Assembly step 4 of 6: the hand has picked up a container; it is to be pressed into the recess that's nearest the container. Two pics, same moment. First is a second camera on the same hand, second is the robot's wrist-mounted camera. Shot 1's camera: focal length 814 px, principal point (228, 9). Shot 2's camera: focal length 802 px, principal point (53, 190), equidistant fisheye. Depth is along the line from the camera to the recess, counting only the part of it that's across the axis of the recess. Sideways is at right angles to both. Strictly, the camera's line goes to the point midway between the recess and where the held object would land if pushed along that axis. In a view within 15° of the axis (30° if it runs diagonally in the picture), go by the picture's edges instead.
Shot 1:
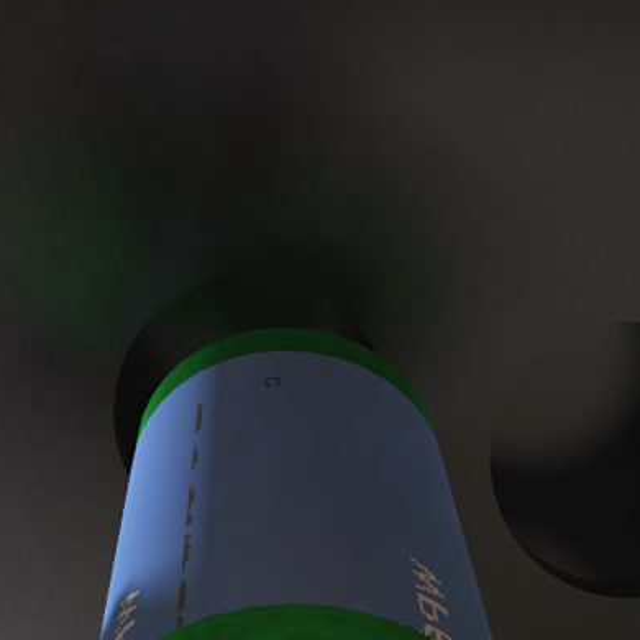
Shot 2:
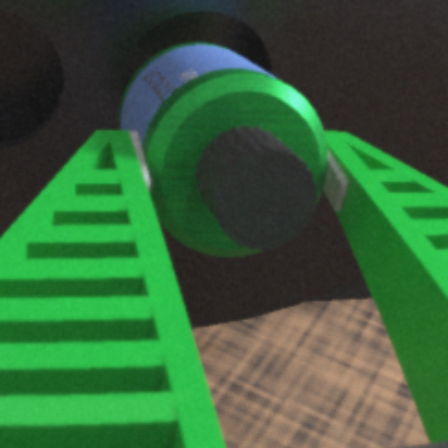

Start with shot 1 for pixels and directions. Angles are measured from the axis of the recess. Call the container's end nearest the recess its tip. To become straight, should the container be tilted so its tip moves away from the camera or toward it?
It should be tilted so its tip moves away from the camera.
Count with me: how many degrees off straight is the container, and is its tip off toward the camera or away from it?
14 degrees, toward the camera.
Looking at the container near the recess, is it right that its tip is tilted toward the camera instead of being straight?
Yes
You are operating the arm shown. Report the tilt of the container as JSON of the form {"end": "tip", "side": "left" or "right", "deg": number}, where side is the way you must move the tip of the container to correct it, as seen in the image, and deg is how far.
{"end": "tip", "side": "left", "deg": 3}
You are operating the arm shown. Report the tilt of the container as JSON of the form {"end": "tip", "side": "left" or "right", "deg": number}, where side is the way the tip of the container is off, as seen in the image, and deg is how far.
{"end": "tip", "side": "right", "deg": 3}
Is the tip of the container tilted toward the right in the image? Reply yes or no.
yes
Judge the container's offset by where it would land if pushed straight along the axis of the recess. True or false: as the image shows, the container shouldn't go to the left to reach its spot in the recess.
False
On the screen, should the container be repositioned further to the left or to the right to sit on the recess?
It should be repositioned further to the left.
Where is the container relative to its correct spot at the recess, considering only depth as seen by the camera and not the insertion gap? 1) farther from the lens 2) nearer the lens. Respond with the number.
2
